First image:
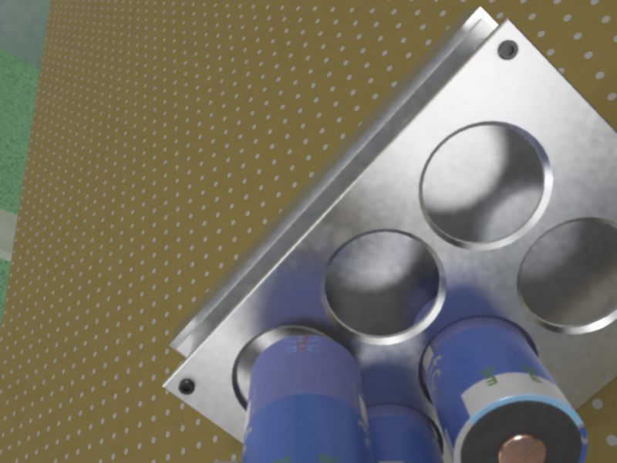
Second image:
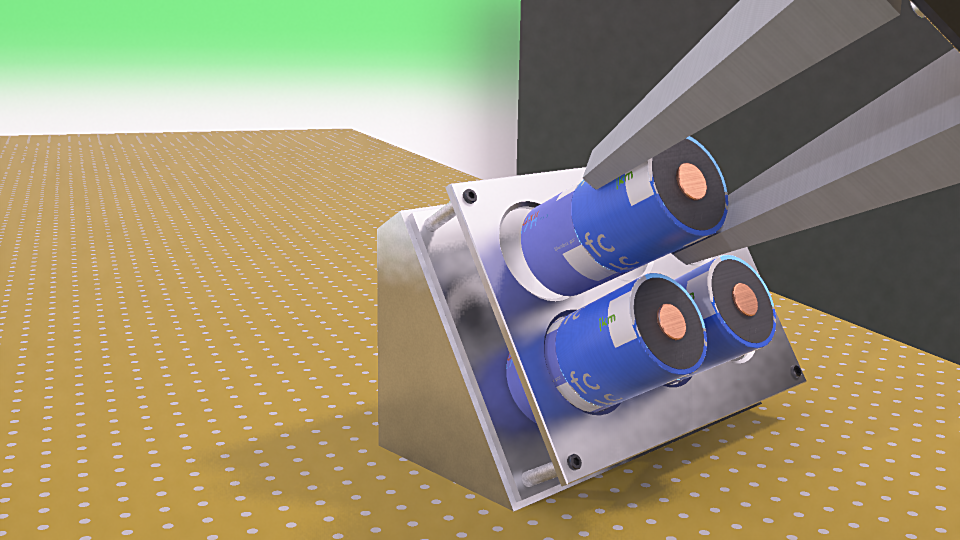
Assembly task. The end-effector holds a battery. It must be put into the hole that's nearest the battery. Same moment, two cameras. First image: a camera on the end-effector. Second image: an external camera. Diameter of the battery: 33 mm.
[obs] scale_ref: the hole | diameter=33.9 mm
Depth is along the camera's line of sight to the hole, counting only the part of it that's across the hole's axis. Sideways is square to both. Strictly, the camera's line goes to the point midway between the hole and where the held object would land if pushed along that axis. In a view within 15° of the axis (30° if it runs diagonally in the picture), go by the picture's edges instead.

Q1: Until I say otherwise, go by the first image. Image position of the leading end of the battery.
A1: x=305, y=380
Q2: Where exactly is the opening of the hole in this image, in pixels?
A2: x=291, y=379
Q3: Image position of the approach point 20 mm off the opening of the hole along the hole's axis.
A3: x=290, y=419
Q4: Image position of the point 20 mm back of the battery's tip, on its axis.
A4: x=306, y=427
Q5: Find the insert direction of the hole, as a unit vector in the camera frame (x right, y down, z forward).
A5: [-0.01, -0.32, 0.95]
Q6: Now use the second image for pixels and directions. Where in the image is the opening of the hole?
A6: x=542, y=250
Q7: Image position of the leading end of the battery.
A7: x=559, y=249
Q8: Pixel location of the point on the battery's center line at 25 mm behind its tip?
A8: x=608, y=224
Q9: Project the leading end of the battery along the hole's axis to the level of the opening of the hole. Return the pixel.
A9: x=552, y=254
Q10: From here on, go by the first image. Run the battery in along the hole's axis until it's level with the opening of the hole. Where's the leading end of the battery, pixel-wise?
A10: x=305, y=374
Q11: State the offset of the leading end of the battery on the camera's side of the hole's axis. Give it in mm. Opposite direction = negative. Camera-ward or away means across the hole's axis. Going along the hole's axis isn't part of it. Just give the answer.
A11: 1.8
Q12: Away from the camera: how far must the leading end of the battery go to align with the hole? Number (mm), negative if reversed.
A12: 1.8
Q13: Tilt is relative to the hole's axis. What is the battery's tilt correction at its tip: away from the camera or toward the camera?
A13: The tip needs 5° away from the camera.
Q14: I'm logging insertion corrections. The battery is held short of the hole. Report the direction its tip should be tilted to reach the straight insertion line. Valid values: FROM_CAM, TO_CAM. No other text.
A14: FROM_CAM
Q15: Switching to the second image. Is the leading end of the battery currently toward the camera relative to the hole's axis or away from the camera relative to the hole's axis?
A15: away
